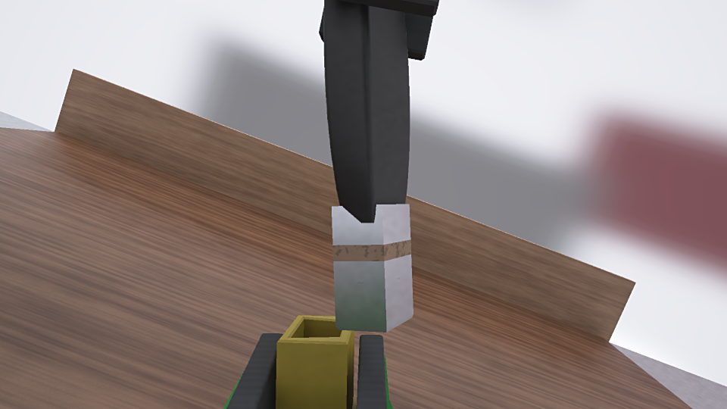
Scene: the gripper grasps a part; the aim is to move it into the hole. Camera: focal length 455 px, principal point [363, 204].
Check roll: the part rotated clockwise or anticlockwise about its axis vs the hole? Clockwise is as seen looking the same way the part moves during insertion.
clockwise

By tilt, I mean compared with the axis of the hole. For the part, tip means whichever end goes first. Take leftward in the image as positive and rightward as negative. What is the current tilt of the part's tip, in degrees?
-3.1°

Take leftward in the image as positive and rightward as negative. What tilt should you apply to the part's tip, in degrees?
3.1°

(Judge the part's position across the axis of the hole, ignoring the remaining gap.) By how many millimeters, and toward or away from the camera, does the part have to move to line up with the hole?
12 mm away from the camera.

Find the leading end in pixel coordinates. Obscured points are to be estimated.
[378, 322]

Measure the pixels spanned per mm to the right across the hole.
4.9

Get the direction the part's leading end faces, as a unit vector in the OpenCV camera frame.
[0.04, 1.00, -0.01]

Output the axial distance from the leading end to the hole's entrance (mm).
4

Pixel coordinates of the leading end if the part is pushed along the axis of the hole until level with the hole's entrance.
[378, 346]

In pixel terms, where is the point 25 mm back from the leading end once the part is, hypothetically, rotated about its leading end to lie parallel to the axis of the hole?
[381, 183]
